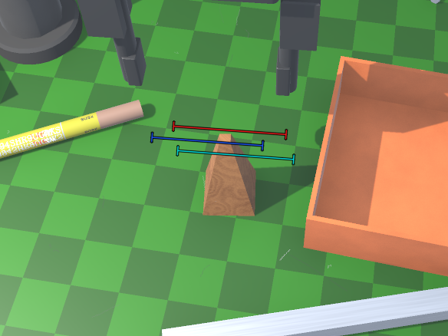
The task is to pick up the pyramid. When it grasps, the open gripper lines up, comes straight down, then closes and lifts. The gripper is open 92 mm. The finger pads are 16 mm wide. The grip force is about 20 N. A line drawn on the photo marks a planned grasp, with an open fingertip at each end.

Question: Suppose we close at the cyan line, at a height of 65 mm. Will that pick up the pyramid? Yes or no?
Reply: Yes
